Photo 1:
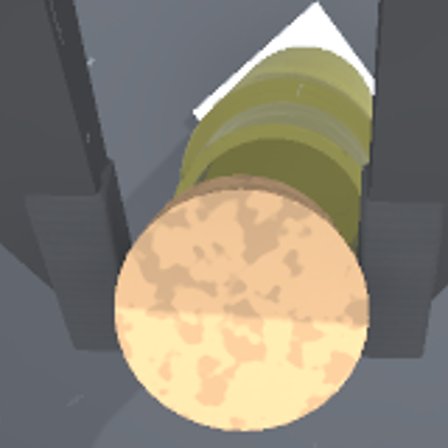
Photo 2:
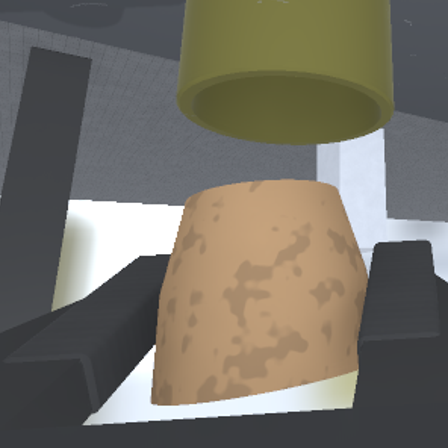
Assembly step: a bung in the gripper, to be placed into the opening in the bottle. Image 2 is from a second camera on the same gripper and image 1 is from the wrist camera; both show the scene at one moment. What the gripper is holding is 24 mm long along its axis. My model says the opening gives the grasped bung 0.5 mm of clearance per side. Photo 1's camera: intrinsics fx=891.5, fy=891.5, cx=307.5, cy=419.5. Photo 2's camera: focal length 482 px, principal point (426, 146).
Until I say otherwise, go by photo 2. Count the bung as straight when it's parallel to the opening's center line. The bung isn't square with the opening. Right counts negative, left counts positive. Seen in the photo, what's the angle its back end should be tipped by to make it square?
5°
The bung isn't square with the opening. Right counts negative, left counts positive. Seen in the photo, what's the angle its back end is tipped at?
-5°
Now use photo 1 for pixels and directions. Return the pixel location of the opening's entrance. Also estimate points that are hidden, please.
(275, 234)
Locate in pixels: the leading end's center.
(244, 257)
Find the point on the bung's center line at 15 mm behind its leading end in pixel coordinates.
(243, 292)
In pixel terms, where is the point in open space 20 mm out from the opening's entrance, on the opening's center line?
(265, 273)
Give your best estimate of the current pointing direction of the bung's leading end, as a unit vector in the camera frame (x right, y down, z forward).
[-0.06, -0.44, 0.89]
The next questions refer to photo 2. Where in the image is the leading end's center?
(265, 198)
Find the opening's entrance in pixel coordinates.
(291, 115)
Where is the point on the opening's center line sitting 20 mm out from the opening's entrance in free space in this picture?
(287, 244)
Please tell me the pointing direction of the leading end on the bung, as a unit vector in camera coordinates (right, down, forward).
[-0.14, -0.95, 0.28]
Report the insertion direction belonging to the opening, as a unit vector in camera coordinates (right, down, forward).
[-0.06, -0.96, 0.29]
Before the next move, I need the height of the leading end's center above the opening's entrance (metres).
0.0131 m
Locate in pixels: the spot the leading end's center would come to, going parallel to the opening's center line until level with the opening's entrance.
(269, 116)
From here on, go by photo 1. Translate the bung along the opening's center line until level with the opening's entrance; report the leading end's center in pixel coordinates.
(252, 234)
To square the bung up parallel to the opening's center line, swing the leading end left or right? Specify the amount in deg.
Right, 5°
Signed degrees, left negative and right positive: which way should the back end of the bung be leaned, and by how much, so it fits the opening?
-5°
